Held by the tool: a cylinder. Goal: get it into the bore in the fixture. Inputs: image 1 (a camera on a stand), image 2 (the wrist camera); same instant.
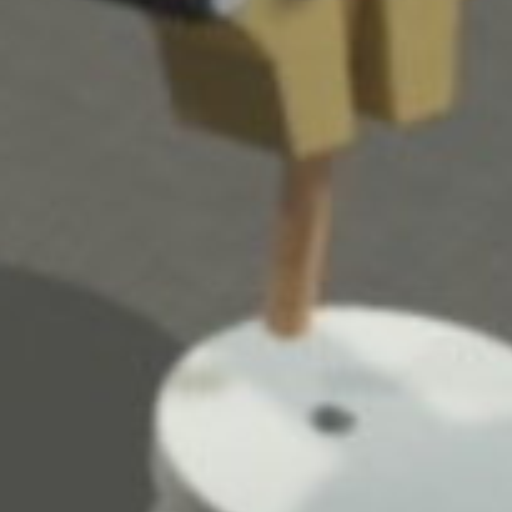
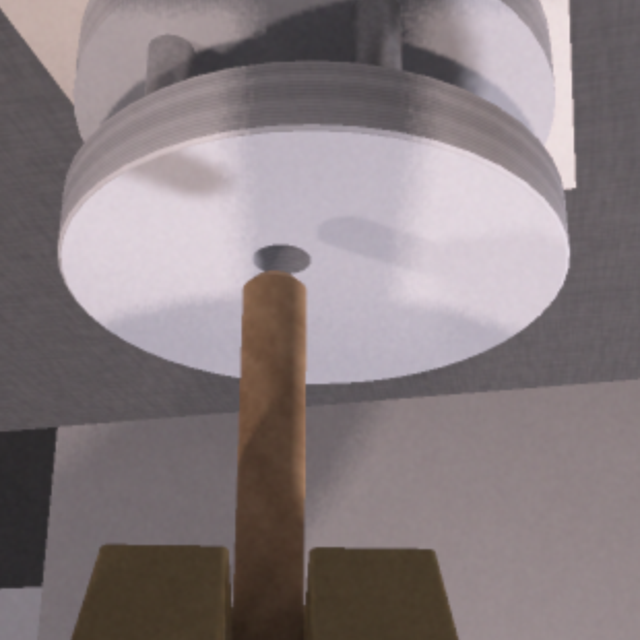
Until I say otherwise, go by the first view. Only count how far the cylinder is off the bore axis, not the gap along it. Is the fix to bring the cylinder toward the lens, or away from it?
Toward the lens, 6.5 mm.

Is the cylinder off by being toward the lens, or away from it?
Away from the lens, 6.5 mm.

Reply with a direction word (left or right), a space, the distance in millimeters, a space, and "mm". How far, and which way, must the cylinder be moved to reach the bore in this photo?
right 7.2 mm

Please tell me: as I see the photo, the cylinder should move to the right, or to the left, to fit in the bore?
To the right

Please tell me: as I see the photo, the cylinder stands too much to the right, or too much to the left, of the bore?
Too much to the left
